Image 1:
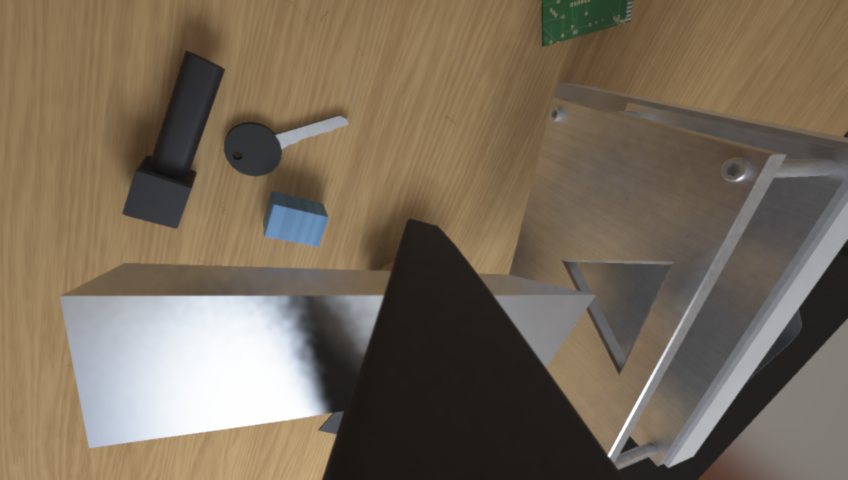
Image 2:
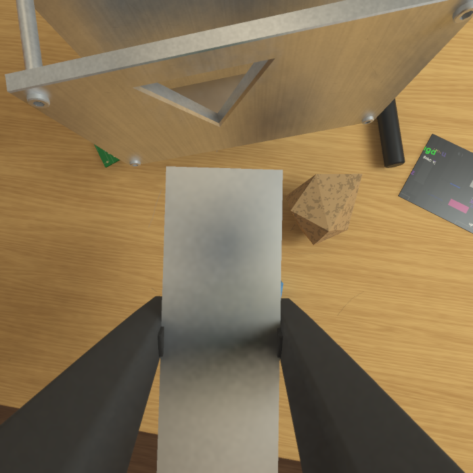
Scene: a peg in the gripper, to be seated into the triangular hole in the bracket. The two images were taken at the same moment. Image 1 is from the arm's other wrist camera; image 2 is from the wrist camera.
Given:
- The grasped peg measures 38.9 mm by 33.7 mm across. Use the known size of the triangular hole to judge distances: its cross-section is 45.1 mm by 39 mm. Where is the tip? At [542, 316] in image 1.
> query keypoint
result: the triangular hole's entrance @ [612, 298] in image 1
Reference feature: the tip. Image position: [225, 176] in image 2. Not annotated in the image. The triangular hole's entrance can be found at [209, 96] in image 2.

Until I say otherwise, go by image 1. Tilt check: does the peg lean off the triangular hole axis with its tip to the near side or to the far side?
Far side
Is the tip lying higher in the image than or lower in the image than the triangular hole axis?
Lower
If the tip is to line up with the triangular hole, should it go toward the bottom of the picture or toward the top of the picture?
Up
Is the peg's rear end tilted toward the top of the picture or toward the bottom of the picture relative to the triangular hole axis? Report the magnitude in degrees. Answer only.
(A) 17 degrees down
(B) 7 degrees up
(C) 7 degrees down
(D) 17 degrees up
B
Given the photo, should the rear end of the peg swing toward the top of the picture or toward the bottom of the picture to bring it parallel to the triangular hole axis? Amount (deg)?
Down, 7 degrees
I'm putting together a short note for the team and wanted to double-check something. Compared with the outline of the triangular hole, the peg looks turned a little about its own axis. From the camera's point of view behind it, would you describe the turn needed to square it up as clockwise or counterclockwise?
Counterclockwise
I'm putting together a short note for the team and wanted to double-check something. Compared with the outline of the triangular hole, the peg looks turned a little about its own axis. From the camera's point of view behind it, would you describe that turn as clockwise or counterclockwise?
Clockwise
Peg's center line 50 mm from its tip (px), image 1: [404, 322]
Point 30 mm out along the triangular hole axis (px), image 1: [545, 311]
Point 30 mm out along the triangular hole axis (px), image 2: [222, 172]
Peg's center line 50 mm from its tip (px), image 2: [222, 311]
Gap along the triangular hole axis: 31.9 mm
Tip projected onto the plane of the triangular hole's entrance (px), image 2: [212, 94]
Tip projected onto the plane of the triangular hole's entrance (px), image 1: [613, 302]
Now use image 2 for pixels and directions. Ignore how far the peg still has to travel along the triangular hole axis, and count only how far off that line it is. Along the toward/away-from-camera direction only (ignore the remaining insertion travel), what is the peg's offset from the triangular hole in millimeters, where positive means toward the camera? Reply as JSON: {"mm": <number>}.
{"mm": 1.0}
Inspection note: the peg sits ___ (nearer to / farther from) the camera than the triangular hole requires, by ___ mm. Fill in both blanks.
Nearer to, 1.0 mm
